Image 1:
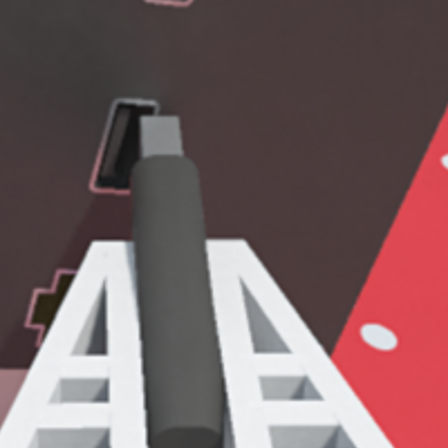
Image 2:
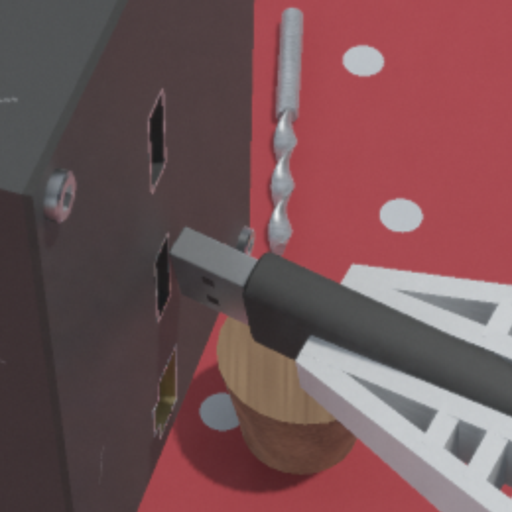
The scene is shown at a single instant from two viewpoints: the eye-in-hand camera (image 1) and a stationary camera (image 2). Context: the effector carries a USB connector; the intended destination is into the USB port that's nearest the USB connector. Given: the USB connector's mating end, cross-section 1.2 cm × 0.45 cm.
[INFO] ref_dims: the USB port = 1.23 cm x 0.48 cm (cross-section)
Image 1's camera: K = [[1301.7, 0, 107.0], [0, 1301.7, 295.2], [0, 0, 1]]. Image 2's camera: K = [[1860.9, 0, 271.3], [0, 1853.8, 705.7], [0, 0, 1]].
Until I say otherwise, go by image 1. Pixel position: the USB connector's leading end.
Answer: (157, 158)

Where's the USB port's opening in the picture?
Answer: (123, 147)

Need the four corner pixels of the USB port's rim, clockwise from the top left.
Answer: (117, 101), (156, 105), (130, 190), (92, 188)

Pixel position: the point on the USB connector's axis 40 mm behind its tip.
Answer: (177, 392)

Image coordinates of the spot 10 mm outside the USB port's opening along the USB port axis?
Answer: (143, 198)

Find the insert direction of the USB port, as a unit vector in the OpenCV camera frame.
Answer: [-0.22, -0.65, 0.72]

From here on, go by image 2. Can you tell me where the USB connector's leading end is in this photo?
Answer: (182, 260)

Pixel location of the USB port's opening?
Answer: (162, 278)

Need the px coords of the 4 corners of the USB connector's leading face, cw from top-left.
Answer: (184, 225), (196, 268), (180, 294), (167, 252)

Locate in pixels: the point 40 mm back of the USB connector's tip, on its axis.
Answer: (444, 382)

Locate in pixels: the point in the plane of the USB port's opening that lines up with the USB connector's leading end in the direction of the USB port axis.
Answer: (172, 257)

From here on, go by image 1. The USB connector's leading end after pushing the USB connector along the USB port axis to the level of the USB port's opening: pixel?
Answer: (154, 151)

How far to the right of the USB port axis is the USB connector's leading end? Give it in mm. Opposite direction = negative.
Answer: 3.2

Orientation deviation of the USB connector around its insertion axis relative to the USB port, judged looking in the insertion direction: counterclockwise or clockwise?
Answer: counterclockwise

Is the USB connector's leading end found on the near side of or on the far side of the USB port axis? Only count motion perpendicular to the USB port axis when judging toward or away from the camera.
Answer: far side

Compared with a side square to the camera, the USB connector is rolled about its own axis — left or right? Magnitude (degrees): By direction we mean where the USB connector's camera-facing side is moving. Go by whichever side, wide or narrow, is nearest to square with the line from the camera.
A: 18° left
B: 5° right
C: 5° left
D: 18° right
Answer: B

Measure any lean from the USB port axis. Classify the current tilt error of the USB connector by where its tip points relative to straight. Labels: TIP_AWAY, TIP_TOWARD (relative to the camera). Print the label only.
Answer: TIP_AWAY

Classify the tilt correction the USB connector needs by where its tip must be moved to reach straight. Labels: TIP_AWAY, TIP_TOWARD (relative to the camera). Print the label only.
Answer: TIP_TOWARD

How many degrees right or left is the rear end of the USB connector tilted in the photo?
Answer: 10° left.

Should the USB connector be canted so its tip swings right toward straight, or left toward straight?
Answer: Left

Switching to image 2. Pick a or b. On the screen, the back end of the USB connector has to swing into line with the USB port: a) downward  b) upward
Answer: b

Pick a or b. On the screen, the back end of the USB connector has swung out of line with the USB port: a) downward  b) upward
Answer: a
